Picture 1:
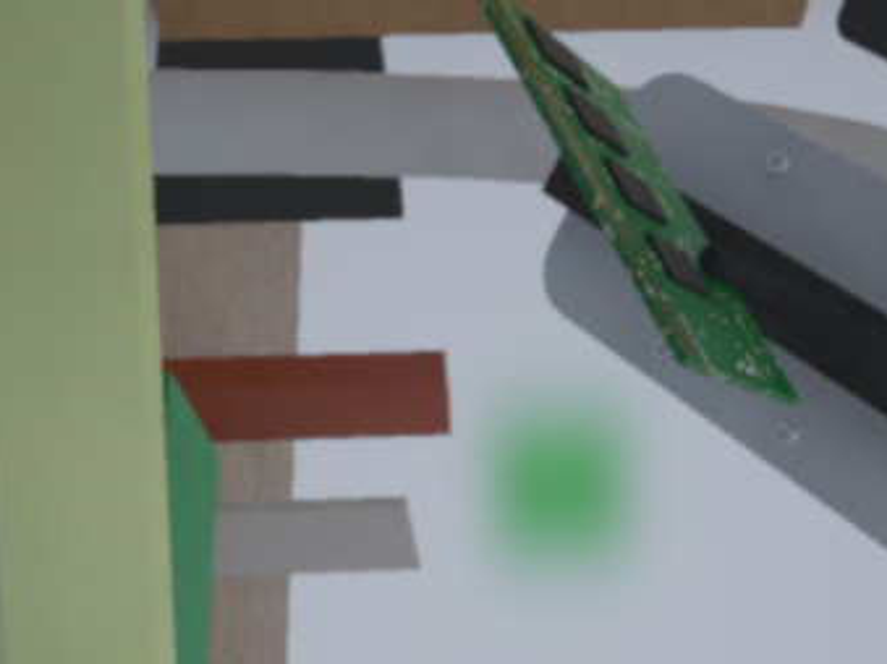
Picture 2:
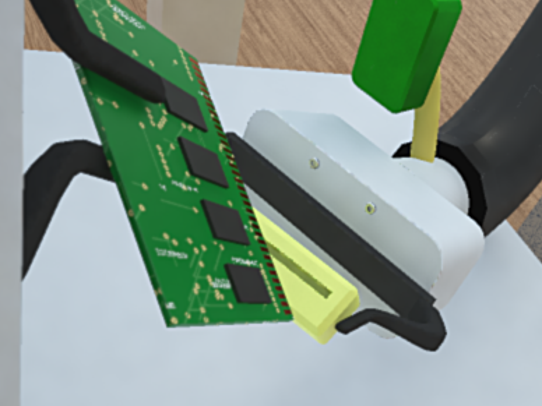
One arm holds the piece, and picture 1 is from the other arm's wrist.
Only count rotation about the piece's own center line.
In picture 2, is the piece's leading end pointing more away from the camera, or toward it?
away
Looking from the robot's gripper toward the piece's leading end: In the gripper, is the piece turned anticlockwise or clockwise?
anticlockwise
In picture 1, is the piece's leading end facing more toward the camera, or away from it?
toward
